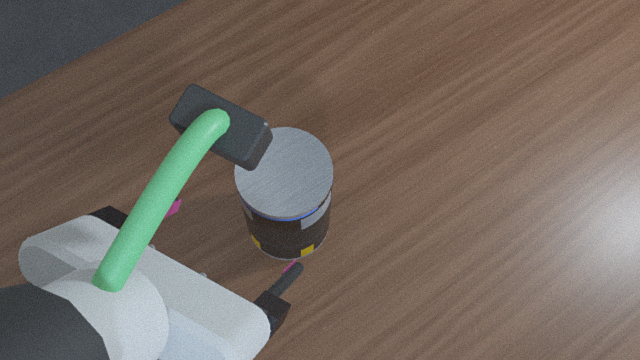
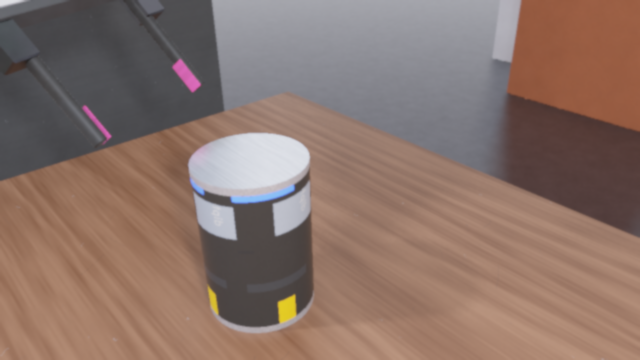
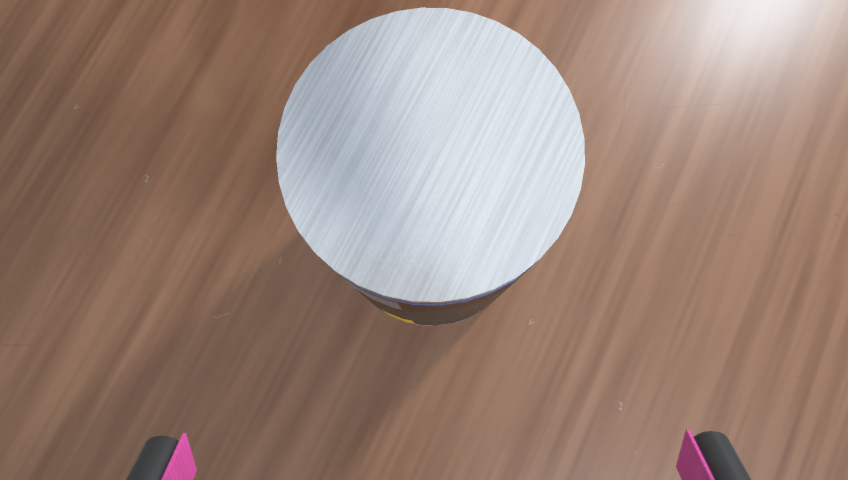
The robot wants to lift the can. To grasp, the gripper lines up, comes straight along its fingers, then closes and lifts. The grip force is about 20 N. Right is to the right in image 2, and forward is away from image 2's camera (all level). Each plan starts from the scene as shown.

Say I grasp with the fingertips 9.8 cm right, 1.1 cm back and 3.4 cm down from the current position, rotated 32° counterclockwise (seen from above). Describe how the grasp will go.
It slips out as the fingers close.

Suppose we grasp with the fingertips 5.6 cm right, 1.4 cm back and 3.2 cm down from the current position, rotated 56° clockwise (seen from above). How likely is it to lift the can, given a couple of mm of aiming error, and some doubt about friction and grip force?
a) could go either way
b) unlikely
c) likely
c

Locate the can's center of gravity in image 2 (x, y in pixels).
(256, 231)

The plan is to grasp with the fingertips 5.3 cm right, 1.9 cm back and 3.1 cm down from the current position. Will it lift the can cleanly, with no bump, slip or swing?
Yes

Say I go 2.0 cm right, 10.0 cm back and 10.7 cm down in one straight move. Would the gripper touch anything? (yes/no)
yes

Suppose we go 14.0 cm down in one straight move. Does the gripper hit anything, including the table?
Yes
